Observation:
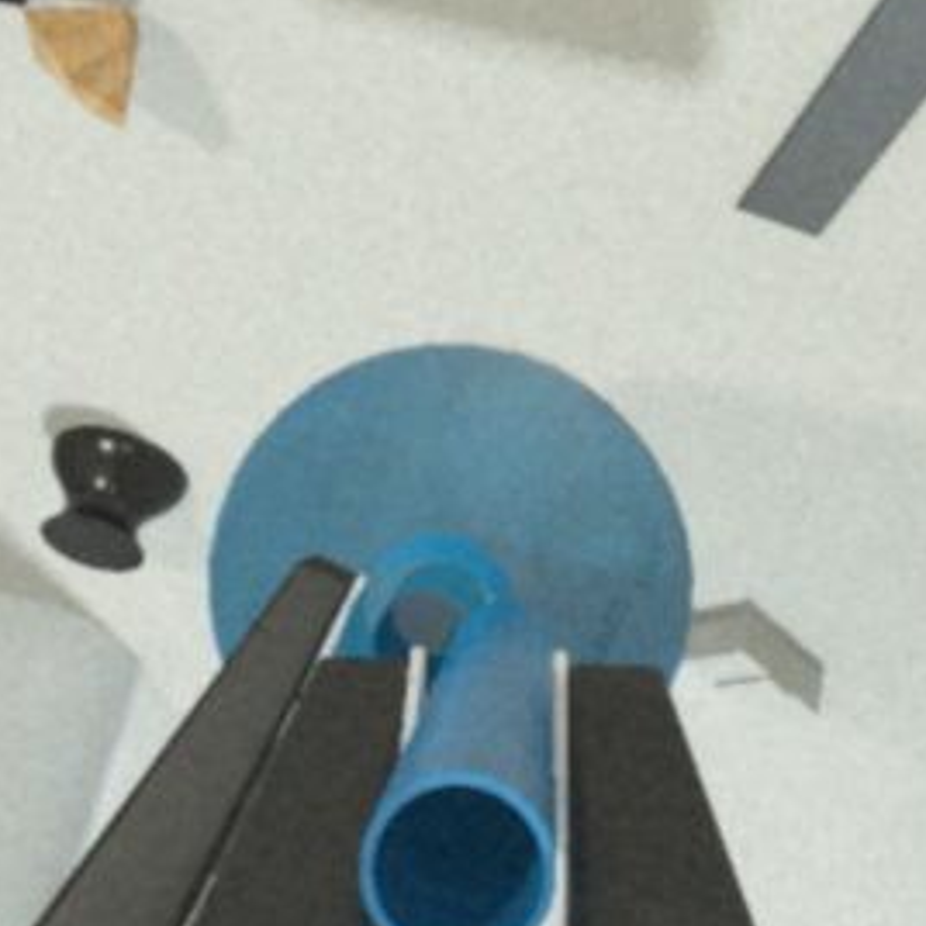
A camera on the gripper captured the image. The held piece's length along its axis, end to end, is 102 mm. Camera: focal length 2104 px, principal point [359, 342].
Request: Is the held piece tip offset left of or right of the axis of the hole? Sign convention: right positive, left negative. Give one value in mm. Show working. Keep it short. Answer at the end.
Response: Leading end at [502, 651], hole at [425, 644]
Gap along the axis ≈ 25.4 mm
Pushed straight in, it lands at [507, 616]
Its miss has a component of 82.3 px right
Scale that way ≈ 9.07 px/mm
Offset = 82.3 / 9.07 = 9.1 mm
=> 9.1
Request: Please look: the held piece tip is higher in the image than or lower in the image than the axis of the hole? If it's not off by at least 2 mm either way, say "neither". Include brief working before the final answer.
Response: Leading end at [502, 651], hole at [425, 644]
Gap along the axis ≈ 25.4 mm
Pushed straight in, it lands at [507, 616]
Its miss has a component of 28.8 px up in the image
Scale that way ≈ 9.06 px/mm
Offset = 28.8 / 9.06 = 3.2 mm
=> higher
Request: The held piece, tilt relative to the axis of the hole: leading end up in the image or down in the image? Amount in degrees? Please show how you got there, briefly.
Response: Leading end at [502, 651]
50 mm back along its center line: [488, 723]
If it were straight, that would be at [488, 752]
The difference has a component of 28.5 px up in the image
At about 13.42 px/mm, that's 28.5 / 13.42 = 2.1 mm
Its rear end leans asin(2.1 / 50) = 2° that way, so its leading end points down in the image
=> down, 2°
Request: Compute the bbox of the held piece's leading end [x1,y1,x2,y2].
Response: [452, 601, 552, 701]
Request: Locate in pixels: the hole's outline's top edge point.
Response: [425, 591]
